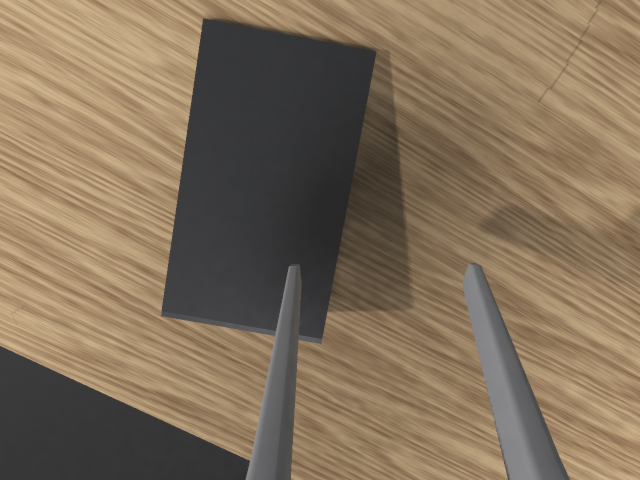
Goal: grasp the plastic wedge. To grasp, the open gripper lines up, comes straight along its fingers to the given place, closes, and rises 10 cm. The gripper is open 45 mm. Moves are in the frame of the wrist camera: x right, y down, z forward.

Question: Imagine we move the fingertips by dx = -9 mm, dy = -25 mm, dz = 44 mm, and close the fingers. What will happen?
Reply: A finger hits the plastic wedge on the way in.

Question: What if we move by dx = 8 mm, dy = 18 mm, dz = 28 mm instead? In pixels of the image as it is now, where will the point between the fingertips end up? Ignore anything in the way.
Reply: [394, 321]

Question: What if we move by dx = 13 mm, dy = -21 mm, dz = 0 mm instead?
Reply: [431, 195]

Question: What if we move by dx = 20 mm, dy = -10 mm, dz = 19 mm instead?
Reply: [438, 237]
